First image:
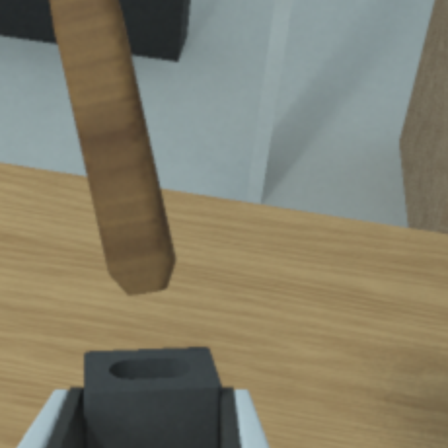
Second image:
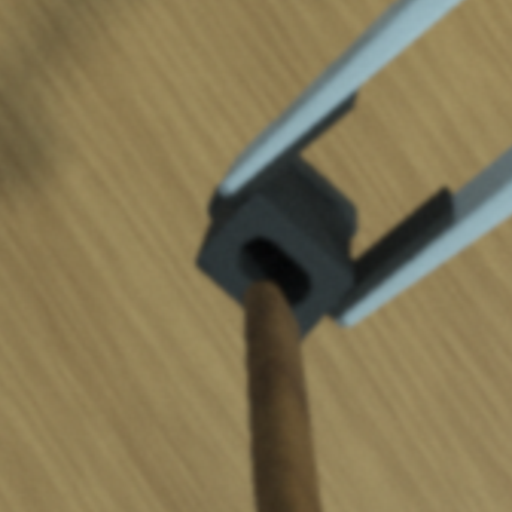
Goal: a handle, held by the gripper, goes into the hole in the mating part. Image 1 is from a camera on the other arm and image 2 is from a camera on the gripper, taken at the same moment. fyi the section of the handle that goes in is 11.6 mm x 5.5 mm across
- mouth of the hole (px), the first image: (150,368)
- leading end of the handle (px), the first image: (147,290)
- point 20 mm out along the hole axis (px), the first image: (151,248)
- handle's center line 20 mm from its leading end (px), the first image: (121,170)
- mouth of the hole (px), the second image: (274,272)
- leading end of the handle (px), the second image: (269,301)
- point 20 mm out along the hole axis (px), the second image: (268,309)
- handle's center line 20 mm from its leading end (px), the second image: (276,376)
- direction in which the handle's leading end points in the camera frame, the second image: [-0.10, -0.28, 0.95]
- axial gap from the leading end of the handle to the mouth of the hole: 12.8 mm
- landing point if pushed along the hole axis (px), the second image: (273,277)
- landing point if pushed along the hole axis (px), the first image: (147,366)
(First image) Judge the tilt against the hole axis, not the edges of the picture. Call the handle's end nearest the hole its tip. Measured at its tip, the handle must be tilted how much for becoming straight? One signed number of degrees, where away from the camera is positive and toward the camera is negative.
+5°
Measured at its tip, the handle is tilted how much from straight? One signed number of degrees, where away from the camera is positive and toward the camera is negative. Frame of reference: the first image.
-5°
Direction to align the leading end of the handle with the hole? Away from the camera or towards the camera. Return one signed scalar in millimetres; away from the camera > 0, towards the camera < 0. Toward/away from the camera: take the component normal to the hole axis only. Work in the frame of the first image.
-0.7
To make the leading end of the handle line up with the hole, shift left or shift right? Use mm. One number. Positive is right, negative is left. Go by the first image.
0.5
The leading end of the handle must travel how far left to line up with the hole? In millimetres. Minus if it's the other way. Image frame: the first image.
-0.5
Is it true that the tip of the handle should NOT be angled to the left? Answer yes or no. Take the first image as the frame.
no
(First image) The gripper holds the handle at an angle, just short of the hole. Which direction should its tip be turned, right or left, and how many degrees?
Left, 13 degrees
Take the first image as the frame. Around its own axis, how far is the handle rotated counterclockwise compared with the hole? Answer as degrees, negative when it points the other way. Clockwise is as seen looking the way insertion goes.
-21
